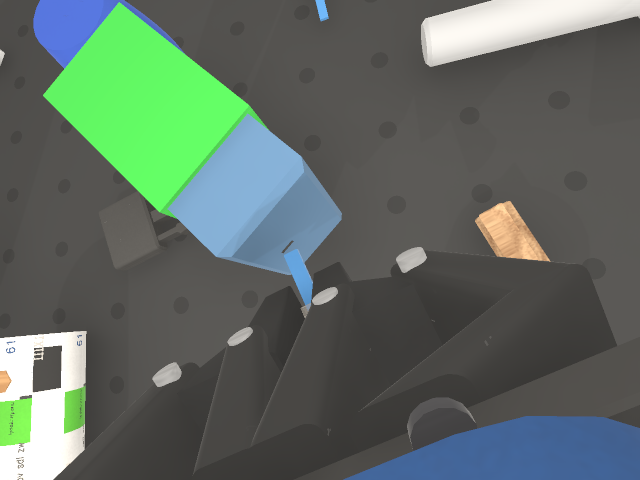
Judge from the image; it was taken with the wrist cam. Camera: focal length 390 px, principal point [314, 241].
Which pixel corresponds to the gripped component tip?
[290, 252]
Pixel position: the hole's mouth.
[287, 246]
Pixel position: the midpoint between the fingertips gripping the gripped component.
[319, 312]
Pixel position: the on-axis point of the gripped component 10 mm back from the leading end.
[307, 289]
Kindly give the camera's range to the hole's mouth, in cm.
10.0 cm
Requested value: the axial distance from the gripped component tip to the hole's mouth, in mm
3.0
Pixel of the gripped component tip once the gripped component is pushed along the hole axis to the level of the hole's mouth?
[282, 244]
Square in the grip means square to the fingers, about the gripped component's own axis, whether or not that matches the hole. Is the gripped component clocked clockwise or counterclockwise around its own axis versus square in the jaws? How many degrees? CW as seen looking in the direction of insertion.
Hard to tell from this view: somewhere between 13 degrees clockwise and 18 degrees counterclockwise. I'd look again from closer, or from another side.
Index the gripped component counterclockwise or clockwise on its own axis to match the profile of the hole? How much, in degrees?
Hard to tell from this view: somewhere between 18 degrees clockwise and 13 degrees counterclockwise. A closer look or another angle would help.
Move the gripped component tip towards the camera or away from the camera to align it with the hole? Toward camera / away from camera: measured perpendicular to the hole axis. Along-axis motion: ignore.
Away
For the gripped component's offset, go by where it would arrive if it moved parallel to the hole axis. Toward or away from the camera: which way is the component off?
Toward the camera
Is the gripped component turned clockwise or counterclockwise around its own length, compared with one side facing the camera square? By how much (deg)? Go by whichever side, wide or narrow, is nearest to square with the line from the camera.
Can't tell exactly from this view: probably between 9 degrees clockwise and 22 degrees counterclockwise. A closer look or another angle would help.
